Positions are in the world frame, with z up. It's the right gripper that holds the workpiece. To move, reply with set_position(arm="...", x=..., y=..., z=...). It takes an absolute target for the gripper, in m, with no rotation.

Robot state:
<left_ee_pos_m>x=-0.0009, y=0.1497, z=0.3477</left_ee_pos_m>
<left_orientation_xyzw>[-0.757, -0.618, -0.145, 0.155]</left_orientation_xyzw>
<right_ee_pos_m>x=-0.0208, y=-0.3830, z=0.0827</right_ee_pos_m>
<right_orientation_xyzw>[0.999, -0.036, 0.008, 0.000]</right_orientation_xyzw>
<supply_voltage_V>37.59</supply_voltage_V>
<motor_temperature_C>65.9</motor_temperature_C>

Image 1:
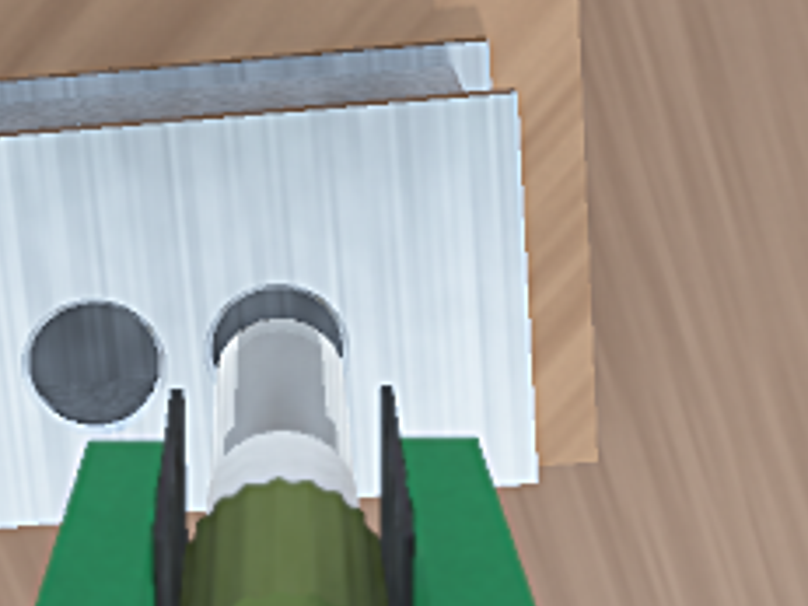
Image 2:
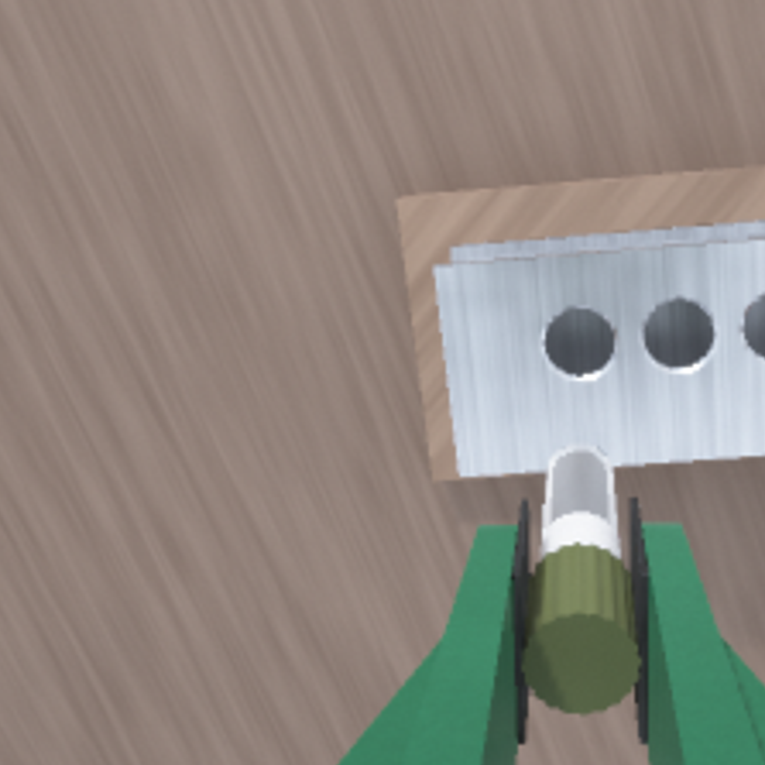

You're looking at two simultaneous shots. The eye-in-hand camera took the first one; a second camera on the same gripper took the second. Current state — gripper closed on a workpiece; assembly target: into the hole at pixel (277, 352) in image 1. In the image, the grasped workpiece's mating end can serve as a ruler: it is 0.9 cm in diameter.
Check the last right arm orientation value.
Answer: [0.999, -0.036, 0.008, 0.000]
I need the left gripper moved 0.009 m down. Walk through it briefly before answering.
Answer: Now at x=-0.0009, y=0.1497, z=0.3477
Move by x=0.0000, y=0.0000, z=-0.0090
x: -0.0009 + 0.0000 = -0.0009
y: 0.1497 + 0.0000 = 0.1497
z: 0.3477 - 0.0090 = 0.3387
Final answer: set_position(arm="left", x=-0.0009, y=0.1497, z=0.3387)
